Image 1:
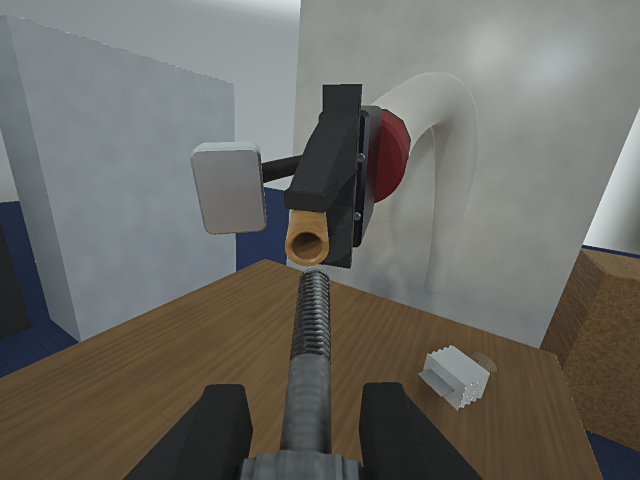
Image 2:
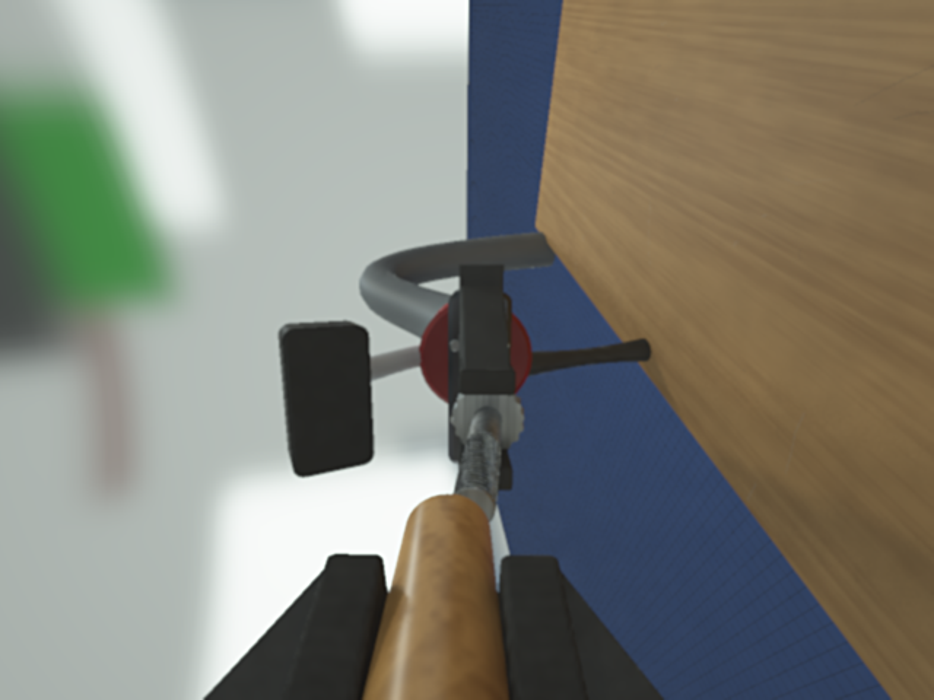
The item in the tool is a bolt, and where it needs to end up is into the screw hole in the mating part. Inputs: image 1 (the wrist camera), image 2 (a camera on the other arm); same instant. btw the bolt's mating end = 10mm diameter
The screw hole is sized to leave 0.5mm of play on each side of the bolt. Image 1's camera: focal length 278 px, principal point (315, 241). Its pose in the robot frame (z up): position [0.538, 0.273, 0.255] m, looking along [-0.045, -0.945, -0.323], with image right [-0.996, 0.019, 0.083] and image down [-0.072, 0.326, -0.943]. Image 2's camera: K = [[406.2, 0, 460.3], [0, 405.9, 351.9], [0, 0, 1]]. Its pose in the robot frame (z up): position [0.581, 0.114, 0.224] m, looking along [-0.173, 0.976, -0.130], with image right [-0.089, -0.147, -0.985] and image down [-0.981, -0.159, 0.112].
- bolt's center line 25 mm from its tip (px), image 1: (310, 348)
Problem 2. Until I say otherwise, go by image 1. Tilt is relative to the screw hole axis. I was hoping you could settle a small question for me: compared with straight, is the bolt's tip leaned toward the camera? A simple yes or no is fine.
Yes
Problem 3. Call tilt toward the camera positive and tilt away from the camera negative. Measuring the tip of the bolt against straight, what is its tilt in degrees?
+7°
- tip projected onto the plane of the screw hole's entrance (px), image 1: (314, 259)
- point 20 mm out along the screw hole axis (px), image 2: (450, 479)
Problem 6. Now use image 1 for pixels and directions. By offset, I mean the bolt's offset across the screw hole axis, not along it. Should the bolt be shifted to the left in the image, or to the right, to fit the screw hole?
It should be shifted to the left.
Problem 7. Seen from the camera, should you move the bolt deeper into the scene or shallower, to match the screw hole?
Shallower
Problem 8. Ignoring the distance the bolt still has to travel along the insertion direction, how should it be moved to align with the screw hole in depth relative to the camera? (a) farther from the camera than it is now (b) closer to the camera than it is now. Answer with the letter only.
b
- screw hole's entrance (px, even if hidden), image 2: (447, 533)
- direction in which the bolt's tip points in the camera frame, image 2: [-0.13, 0.21, -0.97]
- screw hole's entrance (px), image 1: (307, 247)
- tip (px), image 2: (472, 508)
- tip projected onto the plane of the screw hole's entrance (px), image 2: (474, 546)
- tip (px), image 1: (314, 279)
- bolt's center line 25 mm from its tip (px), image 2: (481, 454)
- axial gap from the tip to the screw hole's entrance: 12.4 mm
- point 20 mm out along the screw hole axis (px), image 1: (305, 281)
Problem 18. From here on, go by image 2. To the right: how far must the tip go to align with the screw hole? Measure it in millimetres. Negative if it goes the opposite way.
-4.8
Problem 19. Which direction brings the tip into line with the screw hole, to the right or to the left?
left
